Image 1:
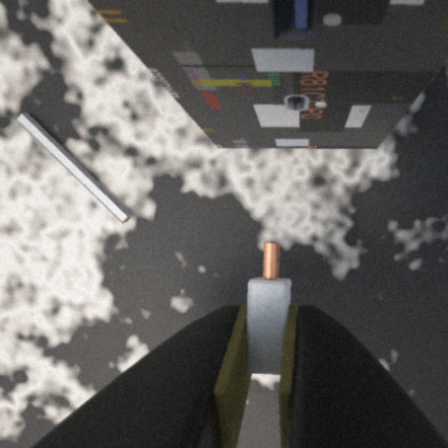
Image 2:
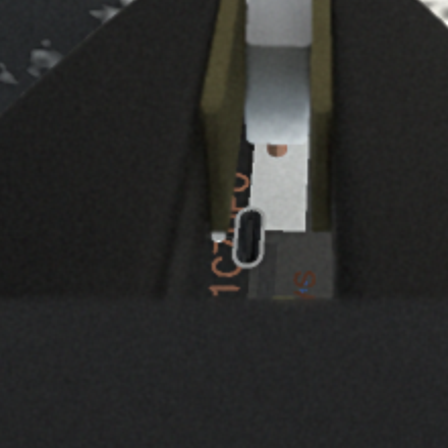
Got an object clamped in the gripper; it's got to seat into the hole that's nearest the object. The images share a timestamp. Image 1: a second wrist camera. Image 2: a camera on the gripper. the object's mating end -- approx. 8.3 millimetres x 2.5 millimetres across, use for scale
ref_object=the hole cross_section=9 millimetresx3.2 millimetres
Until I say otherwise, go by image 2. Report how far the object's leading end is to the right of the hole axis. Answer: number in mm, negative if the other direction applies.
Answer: 4.8
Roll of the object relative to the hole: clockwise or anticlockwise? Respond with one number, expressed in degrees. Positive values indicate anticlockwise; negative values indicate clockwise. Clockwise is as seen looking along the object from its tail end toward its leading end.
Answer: 1
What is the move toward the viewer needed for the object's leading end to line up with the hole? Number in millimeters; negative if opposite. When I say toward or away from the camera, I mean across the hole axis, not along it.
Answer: -1.2
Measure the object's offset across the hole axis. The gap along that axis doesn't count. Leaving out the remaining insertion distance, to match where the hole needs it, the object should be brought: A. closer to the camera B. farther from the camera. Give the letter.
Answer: B
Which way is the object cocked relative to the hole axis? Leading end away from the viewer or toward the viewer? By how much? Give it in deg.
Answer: away, 2 degrees
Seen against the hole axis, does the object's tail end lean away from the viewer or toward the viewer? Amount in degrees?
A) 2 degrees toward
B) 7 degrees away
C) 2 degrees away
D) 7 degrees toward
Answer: A
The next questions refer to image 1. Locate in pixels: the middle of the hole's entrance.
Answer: [296, 103]
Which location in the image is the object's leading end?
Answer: [272, 242]
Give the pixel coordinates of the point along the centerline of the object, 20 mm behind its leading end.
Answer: [269, 344]
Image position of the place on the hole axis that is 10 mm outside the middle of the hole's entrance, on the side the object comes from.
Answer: [297, 161]
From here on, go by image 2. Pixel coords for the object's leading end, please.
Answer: [277, 131]
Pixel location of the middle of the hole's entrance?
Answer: [249, 236]
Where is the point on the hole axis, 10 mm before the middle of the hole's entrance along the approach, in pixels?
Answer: [245, 195]
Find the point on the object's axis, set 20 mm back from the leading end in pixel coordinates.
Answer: [280, 23]
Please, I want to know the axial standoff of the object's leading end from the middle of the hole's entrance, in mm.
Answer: 24.7 mm
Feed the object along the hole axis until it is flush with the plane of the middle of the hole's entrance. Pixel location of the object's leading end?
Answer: [283, 240]
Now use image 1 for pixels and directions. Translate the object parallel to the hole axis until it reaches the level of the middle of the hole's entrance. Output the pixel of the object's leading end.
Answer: [269, 102]
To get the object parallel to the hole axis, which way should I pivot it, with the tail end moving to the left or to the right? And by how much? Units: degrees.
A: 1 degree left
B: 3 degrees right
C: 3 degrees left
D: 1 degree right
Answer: B
